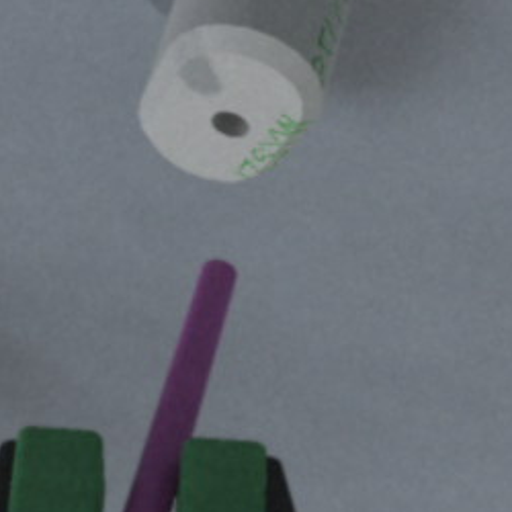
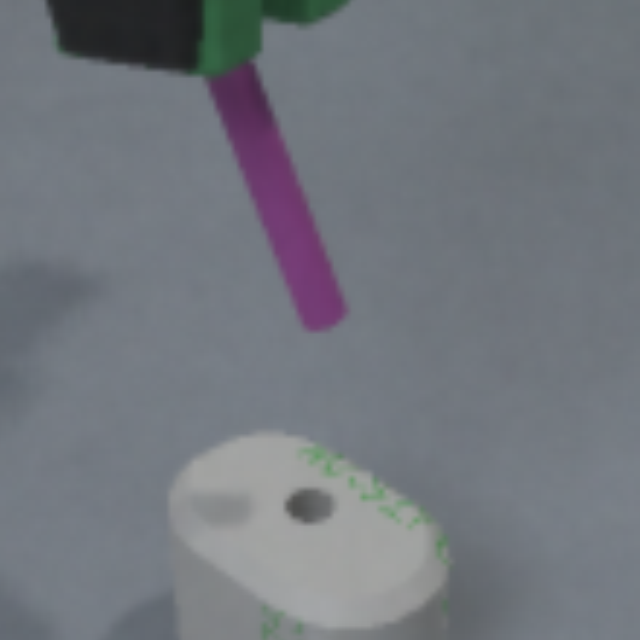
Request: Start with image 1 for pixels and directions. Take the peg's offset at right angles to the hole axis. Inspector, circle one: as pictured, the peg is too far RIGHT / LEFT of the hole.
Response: Right
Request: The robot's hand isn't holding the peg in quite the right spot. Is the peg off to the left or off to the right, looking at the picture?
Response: It's off to the right.
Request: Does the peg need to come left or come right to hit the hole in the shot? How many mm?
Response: Left, 4 mm
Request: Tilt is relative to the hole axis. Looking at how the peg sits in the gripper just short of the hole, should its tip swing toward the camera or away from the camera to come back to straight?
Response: Its tip should swing 22° toward the camera.
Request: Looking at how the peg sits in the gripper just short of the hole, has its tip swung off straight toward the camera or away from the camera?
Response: Its tip has swung 22° away from the camera.
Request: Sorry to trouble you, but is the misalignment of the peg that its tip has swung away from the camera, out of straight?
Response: Yes
